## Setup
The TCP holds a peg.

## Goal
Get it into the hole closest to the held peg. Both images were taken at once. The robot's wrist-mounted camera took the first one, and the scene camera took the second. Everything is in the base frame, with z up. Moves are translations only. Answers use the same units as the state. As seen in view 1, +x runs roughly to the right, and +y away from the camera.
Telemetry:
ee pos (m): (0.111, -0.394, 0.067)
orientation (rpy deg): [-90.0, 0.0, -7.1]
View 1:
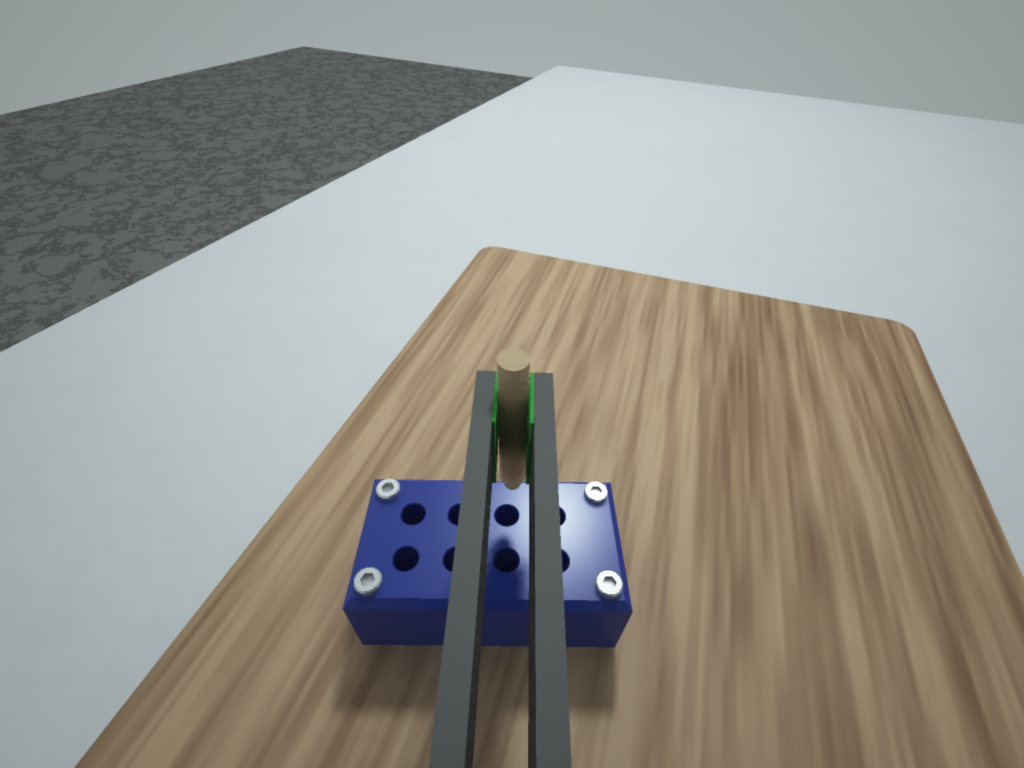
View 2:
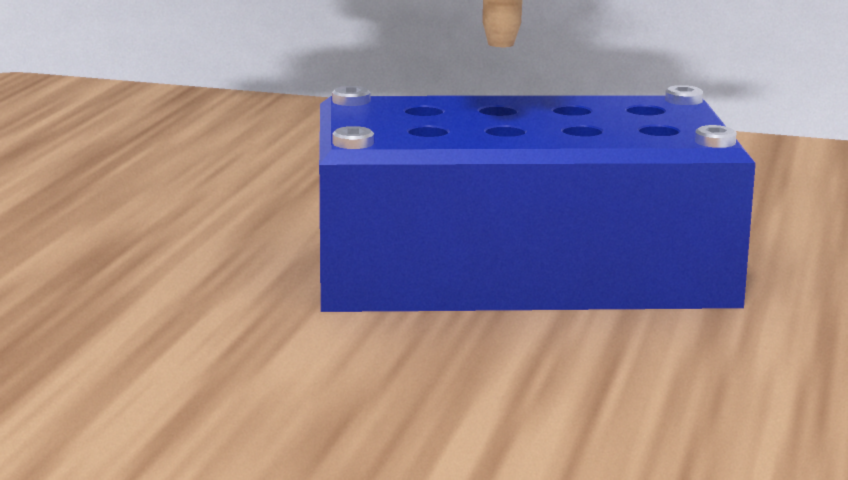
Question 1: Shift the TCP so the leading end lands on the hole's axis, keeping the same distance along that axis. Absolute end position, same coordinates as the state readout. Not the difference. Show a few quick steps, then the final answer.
Now at (0.111, -0.394, 0.067)
Move by (-0.001, 0.000, 0.000)
x: 0.111 - 0.001 = 0.110
y: -0.394 + 0.000 = -0.394
z: 0.067 + 0.000 = 0.067
=> (0.110, -0.394, 0.067)
